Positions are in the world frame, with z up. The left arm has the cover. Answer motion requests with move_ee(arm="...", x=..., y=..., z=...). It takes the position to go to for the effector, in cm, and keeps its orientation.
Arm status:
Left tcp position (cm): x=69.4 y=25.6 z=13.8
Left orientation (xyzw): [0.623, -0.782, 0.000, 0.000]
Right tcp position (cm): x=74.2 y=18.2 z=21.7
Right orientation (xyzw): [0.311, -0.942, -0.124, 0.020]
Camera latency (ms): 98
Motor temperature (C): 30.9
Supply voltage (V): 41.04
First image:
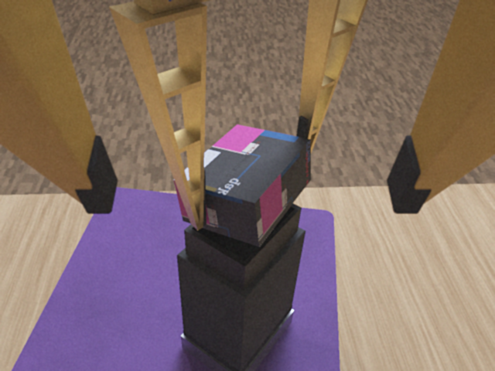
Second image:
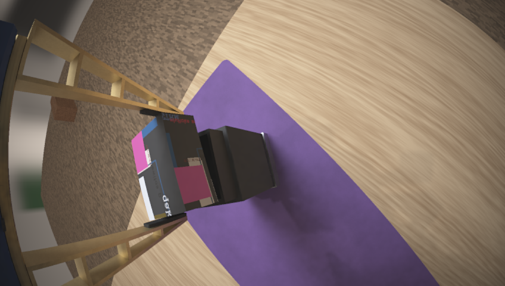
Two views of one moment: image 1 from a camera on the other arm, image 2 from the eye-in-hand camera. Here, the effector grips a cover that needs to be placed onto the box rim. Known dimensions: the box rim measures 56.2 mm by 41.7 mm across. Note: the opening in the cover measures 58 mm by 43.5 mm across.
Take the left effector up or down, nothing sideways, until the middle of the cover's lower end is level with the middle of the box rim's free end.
move_ee(arm="left", x=69.4, y=25.6, z=12.6)

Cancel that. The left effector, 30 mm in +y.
move_ee(arm="left", x=69.4, y=28.6, z=13.8)
